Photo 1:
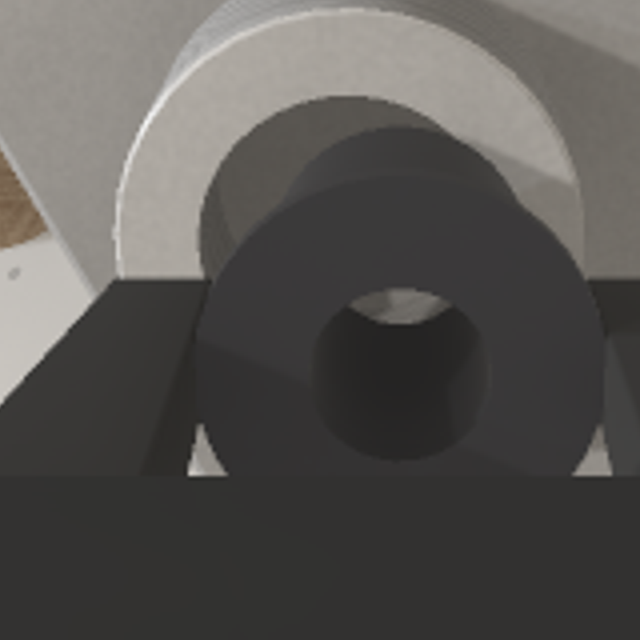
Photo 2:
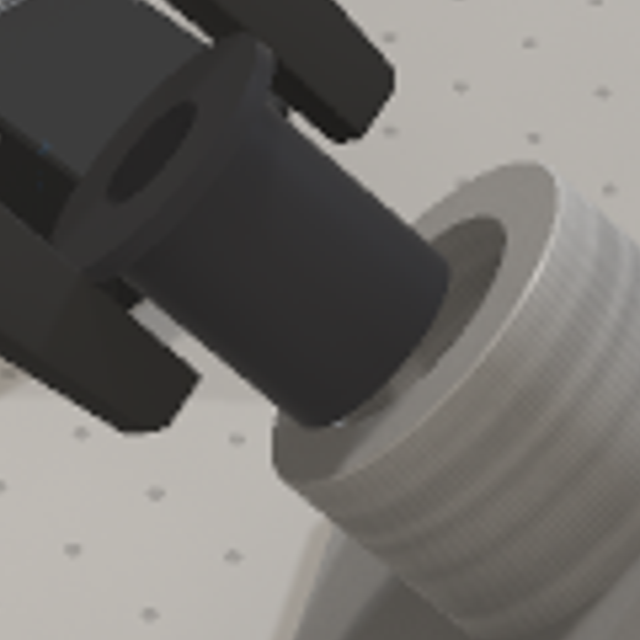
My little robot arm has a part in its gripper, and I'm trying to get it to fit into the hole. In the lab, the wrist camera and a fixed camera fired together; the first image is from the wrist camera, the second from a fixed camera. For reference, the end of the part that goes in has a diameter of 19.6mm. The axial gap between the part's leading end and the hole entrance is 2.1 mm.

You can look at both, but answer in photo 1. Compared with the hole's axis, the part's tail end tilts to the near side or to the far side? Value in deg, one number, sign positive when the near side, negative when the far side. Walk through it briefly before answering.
Leading end at [400, 251]
20 mm back along its center line: [400, 342]
If it were straight, that would be at [400, 342]
The difference has a component of 0.0 px to the far side
At about 14.05 px/mm, that's 0.0 / 14.05 = 0.0 mm
Its tail end leans asin(0.0 / 20) = 0° that way
So: 0
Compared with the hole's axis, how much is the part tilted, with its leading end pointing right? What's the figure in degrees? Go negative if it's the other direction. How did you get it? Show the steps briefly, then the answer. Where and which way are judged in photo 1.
Leading end at [400, 251]
20 mm back along its center line: [400, 342]
If it were straight, that would be at [400, 342]
The difference has a component of 0.0 px left
At about 14.96 px/mm, that's 0.0 / 14.96 = 0.0 mm
Its tail end leans asin(0.0 / 20) = 0° that way
So: 0
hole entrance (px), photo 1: [349, 244]
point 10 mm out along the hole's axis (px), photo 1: [346, 285]
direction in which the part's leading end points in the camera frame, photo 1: [0.00, -0.35, 0.94]
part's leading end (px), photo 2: [371, 340]
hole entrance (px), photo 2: [410, 320]
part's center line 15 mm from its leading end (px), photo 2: [247, 235]
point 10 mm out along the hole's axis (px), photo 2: [329, 250]
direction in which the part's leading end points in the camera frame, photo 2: [0.74, 0.60, 0.32]
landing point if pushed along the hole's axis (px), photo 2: [387, 355]
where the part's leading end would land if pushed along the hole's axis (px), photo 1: [400, 243]
